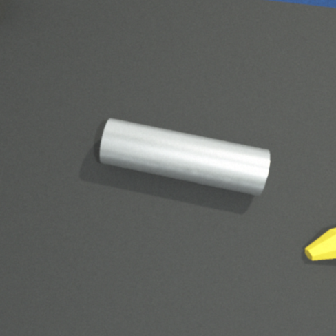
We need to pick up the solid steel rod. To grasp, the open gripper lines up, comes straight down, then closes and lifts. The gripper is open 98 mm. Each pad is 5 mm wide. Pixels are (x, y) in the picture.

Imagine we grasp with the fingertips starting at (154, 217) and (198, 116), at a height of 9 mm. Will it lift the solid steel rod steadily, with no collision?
Yes
